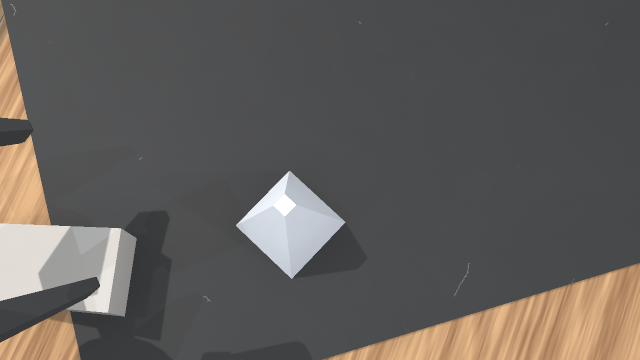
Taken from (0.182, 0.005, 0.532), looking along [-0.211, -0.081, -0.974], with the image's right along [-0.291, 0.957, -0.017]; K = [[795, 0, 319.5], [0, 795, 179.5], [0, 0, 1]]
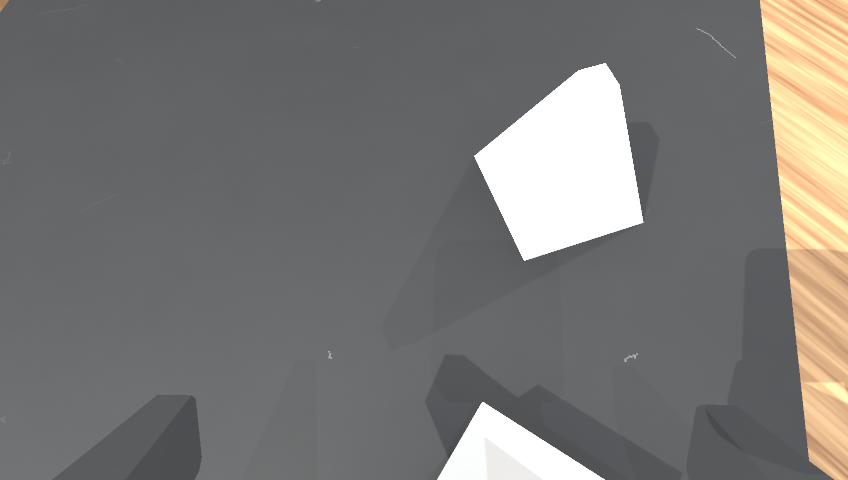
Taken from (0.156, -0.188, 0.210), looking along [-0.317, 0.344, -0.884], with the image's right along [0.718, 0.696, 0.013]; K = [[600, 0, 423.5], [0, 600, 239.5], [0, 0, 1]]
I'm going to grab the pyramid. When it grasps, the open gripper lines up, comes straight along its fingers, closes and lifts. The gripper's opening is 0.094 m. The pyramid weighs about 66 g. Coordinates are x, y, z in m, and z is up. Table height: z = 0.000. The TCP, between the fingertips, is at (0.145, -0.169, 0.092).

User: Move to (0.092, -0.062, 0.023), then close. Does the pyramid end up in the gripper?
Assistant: Yes.

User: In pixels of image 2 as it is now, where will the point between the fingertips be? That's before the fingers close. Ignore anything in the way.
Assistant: (527, 157)

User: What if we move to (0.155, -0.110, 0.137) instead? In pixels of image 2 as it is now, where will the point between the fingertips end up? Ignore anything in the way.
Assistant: (770, 142)

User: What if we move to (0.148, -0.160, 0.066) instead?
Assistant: (473, 435)

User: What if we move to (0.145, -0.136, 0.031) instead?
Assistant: (509, 390)

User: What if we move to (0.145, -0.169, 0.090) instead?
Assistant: (444, 434)

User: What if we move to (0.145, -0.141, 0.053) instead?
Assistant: (510, 382)
